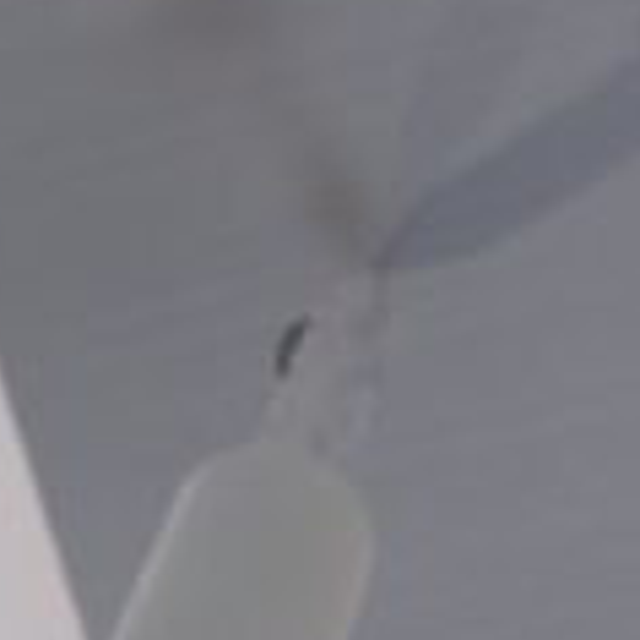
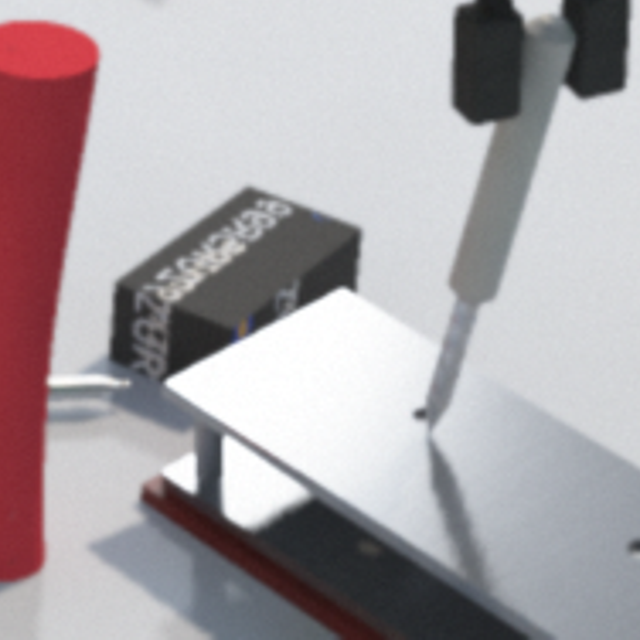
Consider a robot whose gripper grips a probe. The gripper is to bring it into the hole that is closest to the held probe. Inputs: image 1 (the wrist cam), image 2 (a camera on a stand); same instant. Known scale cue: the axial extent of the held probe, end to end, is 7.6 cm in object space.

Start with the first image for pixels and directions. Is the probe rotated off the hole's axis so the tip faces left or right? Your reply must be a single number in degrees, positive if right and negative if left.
12

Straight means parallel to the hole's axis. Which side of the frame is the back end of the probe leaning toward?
Left

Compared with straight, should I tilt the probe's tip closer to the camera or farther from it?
Closer to the camera.

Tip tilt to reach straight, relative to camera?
5° toward the camera.

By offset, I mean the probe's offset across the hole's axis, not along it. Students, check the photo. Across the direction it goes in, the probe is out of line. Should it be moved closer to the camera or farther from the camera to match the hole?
Farther

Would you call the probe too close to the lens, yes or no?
Yes

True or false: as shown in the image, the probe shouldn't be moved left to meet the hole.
False

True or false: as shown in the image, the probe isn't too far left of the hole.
True

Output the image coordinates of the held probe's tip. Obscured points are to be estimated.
(375,274)

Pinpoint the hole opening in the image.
(323,357)

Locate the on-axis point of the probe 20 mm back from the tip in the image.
(303,458)

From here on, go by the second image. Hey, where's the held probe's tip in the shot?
(428,432)

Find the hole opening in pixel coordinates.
(426,415)

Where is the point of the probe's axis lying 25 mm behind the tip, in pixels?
(468,300)

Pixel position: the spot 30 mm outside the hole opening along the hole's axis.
(432,258)

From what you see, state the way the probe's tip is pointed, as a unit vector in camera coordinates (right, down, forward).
[-0.22, 0.91, 0.37]

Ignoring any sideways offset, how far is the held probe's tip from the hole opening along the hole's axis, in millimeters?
0.2 mm

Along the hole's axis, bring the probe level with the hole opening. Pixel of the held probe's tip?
(428,434)

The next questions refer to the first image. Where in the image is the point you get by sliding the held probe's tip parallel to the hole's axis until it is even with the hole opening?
(375,271)

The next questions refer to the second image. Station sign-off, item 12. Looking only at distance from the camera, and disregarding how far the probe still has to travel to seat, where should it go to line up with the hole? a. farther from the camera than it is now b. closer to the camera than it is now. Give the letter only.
a

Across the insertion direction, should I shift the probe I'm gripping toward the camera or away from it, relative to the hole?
I should shift it away from the camera.
